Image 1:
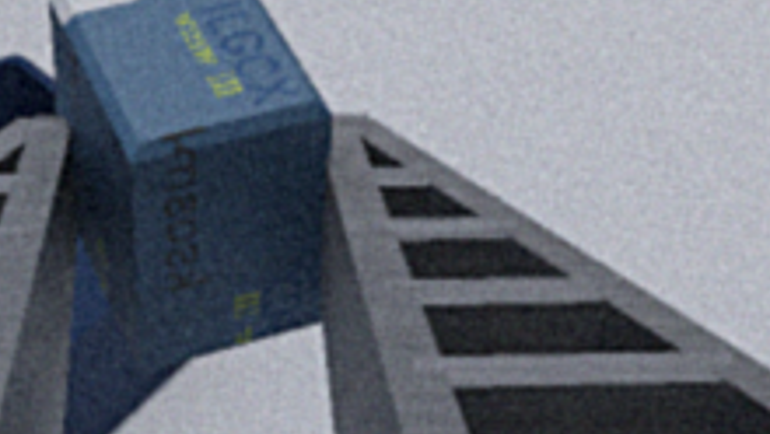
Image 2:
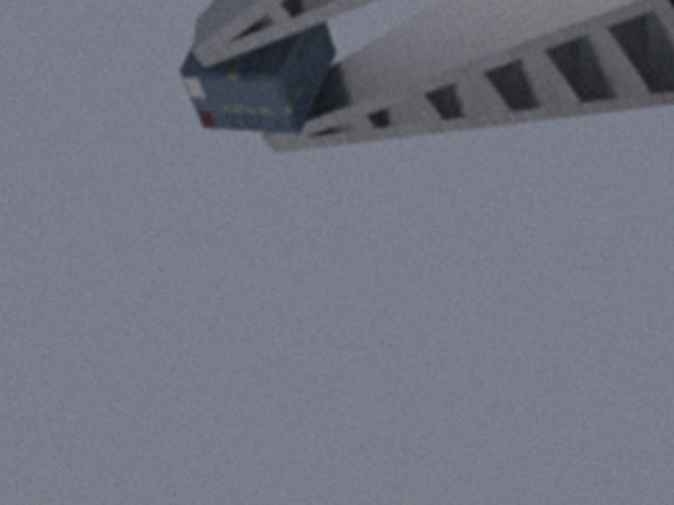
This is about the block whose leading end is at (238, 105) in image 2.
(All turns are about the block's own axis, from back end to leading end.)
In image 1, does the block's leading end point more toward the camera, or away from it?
away
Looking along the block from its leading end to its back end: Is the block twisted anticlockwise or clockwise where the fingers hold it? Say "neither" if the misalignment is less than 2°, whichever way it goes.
clockwise
